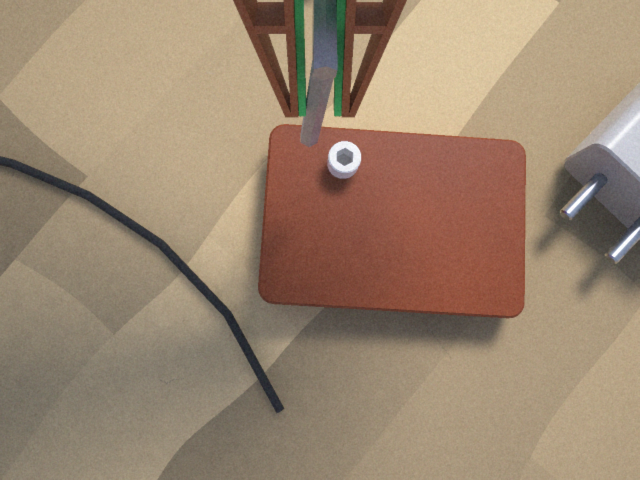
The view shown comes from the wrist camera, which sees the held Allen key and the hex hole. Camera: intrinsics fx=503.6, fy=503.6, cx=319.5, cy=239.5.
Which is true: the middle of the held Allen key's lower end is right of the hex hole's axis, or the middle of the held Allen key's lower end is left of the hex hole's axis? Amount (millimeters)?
Left, 11 mm
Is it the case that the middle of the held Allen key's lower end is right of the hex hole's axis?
No
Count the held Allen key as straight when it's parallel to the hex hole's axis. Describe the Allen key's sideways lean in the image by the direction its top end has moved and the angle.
Right, 3°
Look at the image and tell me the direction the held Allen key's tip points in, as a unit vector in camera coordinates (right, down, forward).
[-0.10, 0.18, 0.98]
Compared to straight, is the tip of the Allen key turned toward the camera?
Yes
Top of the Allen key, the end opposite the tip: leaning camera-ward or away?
Away
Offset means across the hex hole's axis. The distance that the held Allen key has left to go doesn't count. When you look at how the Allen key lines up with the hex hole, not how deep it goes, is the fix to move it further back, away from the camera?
Yes
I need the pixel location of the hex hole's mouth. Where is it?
[344, 156]
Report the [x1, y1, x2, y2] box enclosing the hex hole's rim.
[336, 147, 353, 165]
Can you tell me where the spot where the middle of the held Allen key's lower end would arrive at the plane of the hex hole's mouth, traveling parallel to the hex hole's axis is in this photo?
[308, 158]
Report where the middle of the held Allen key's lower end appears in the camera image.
[308, 138]
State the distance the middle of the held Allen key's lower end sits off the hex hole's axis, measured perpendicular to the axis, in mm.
11 mm
